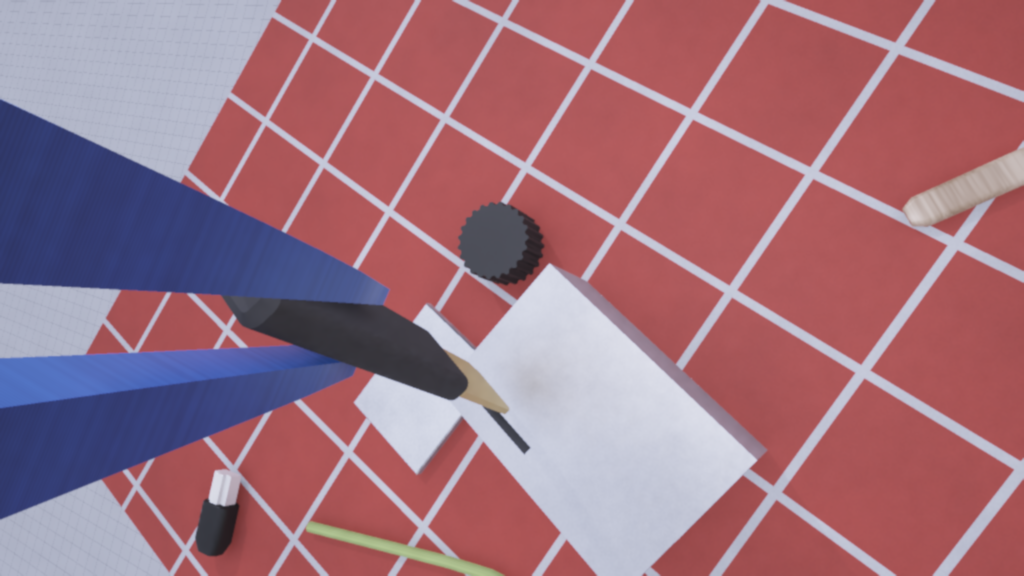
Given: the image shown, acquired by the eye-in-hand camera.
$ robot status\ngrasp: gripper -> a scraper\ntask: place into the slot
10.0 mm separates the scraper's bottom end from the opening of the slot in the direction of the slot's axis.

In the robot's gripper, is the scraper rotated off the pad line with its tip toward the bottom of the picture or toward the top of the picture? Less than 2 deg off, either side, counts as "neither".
down
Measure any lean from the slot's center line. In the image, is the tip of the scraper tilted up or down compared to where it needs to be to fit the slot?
down
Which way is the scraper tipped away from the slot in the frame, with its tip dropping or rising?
dropping
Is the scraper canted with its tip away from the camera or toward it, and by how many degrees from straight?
Tip away from the camera, 9°
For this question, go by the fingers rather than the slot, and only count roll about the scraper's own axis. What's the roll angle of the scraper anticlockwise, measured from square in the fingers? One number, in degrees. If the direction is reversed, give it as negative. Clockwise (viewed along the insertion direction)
-21
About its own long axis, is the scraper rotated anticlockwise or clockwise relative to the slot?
clockwise
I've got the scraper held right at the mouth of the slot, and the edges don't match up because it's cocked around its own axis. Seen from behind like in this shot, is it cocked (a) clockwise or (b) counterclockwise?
a
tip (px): (493, 391)
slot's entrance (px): (506, 426)
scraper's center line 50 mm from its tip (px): (440, 366)
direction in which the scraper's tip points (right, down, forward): [0.27, 0.28, 0.92]
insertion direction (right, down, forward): [0.42, 0.14, 0.90]
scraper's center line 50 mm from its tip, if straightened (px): (414, 390)
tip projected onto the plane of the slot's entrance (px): (506, 391)
